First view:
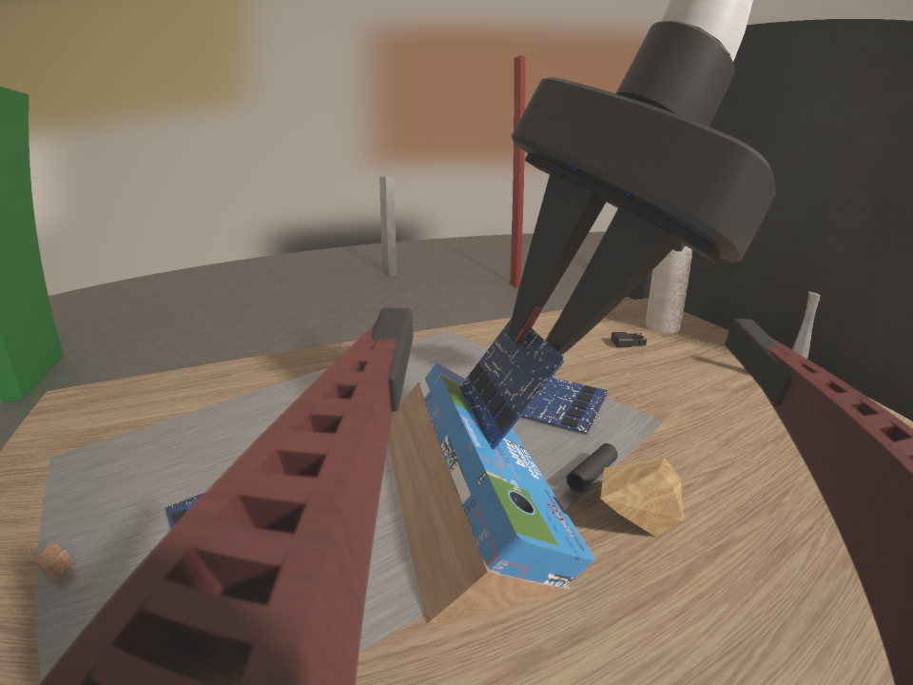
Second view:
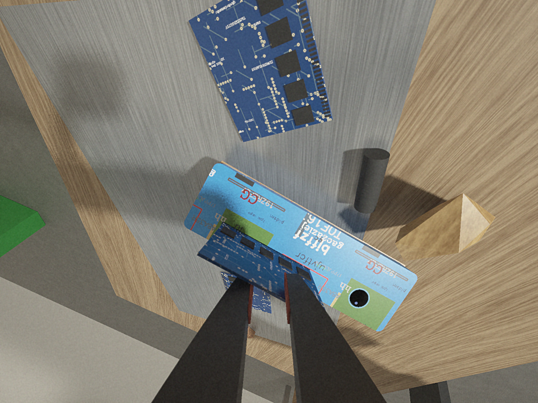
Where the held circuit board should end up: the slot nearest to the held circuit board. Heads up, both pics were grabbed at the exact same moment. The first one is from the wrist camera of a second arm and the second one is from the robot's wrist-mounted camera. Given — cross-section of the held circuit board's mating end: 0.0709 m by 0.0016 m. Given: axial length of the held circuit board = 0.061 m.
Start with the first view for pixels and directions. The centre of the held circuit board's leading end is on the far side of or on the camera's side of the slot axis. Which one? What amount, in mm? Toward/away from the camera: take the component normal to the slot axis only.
0 mm
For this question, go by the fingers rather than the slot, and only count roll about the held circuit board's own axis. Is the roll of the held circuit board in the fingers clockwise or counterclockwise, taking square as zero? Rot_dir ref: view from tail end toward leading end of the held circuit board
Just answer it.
clockwise
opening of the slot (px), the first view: [474, 414]
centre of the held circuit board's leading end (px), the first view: [475, 414]
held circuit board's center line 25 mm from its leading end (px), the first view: [500, 382]
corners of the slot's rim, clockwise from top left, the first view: [459, 386], [462, 388], [494, 449], [491, 447]
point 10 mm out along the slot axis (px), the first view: [484, 401]
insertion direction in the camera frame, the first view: [-0.58, 0.79, 0.17]
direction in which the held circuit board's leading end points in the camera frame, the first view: [-0.58, 0.79, 0.17]
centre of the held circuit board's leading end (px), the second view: [266, 247]
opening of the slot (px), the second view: [266, 247]
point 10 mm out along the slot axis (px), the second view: [266, 252]
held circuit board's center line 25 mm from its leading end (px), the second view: [266, 260]
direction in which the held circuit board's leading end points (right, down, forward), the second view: [0.00, -0.14, 0.99]
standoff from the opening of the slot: 0 mm
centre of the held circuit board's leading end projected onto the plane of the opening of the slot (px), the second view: [266, 247]
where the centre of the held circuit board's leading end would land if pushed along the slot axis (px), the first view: [475, 414]
